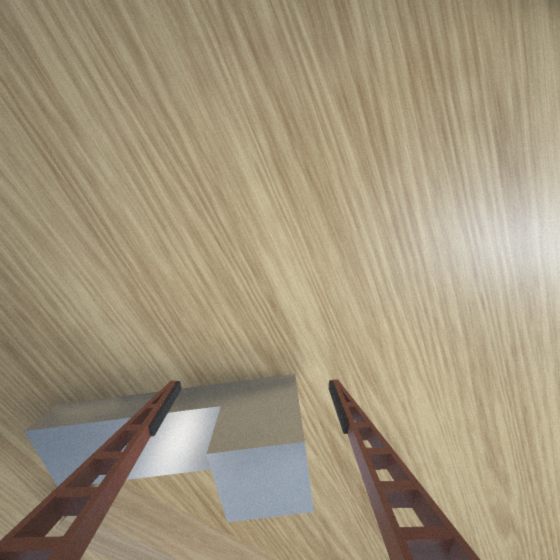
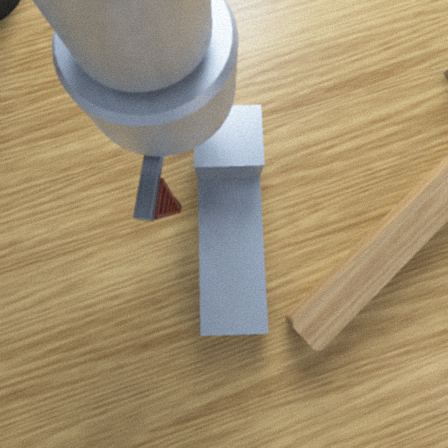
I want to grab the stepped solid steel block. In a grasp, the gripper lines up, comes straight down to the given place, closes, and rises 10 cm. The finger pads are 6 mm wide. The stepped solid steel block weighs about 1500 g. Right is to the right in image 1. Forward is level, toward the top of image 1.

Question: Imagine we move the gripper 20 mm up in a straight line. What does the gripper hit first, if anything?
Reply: Nothing
